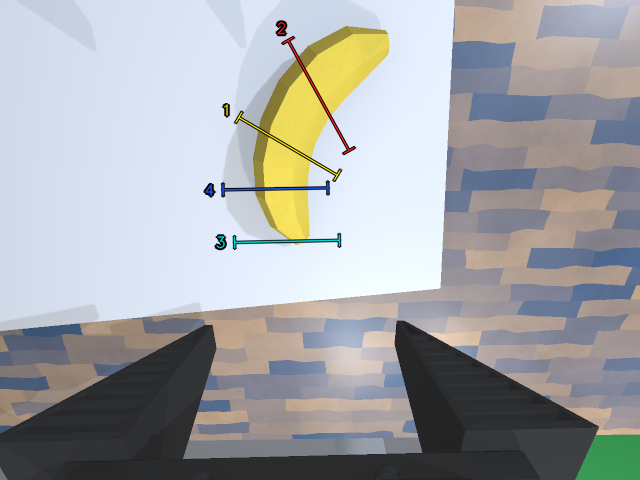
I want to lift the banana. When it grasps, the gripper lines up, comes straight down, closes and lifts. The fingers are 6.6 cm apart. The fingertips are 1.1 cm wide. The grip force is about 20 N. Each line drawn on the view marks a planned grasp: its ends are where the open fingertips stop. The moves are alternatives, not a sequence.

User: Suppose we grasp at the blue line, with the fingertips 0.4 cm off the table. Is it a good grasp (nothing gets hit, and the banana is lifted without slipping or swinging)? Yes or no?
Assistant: Yes

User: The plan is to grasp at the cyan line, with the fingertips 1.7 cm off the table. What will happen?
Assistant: It slips out as the fingers close.
